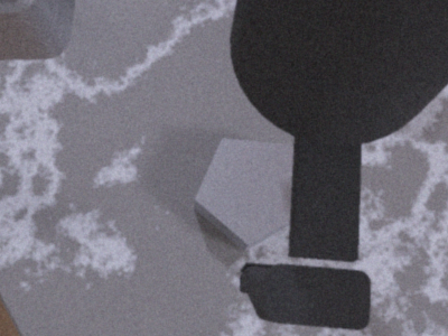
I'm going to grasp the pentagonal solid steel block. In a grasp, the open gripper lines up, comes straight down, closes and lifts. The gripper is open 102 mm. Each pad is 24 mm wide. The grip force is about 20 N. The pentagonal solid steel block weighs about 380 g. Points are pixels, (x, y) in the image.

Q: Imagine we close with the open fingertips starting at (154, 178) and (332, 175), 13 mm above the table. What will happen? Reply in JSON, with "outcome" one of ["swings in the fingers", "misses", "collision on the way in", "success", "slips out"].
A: {"outcome": "success"}
